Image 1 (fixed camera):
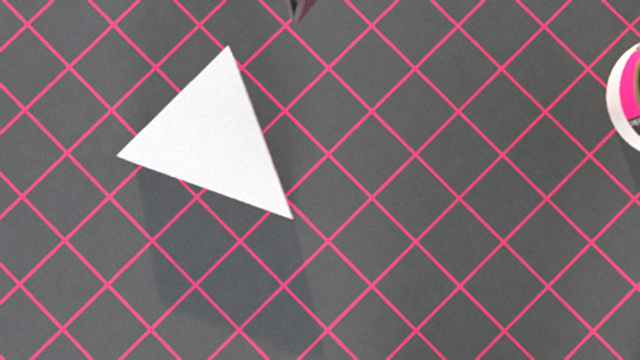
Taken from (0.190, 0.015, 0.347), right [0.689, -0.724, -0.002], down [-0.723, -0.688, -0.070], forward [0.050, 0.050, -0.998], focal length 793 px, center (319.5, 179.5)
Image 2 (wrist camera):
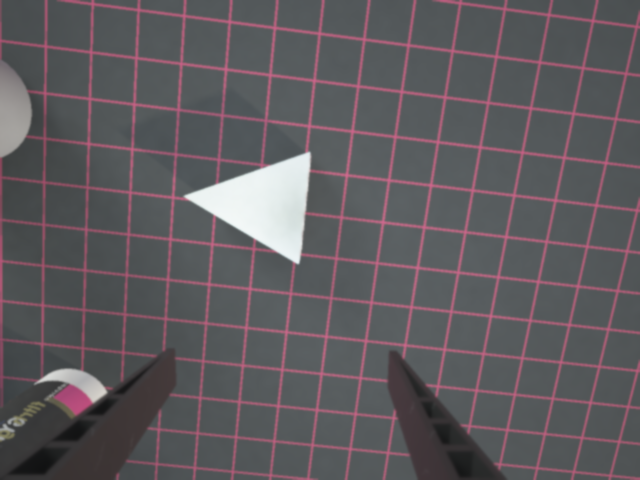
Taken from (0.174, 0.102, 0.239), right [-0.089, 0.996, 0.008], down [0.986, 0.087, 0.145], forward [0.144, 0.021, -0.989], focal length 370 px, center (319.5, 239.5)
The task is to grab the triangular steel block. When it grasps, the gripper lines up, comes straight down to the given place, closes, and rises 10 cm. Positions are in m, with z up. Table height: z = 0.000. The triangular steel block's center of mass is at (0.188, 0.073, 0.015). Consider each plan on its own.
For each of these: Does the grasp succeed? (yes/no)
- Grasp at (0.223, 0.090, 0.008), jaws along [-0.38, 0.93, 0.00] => no
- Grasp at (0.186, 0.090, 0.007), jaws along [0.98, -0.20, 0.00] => yes
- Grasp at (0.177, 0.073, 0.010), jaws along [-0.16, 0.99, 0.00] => no
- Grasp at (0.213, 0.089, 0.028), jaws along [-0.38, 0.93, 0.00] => no
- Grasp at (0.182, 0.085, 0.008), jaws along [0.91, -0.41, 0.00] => yes
